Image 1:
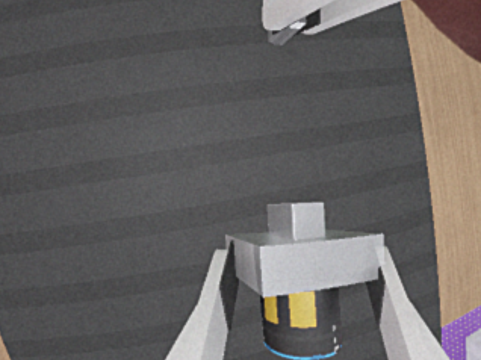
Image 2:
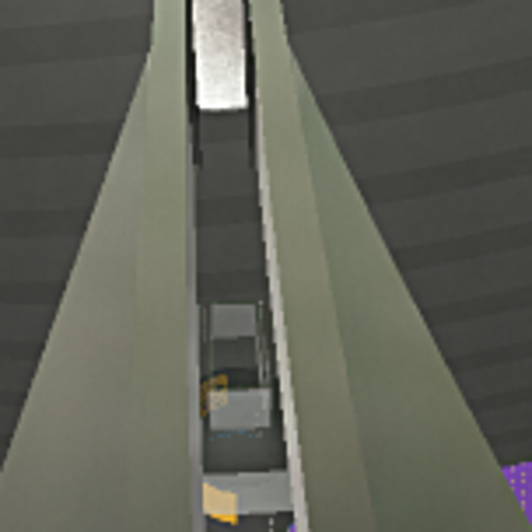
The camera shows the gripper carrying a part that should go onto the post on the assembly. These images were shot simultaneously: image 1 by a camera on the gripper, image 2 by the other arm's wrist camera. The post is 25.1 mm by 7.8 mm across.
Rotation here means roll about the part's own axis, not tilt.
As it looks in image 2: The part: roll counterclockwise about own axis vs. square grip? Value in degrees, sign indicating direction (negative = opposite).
+22

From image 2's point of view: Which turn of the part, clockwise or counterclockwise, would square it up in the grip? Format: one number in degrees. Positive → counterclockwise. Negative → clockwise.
-22

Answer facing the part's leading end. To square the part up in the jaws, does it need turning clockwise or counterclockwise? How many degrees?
Clockwise, 22 deg
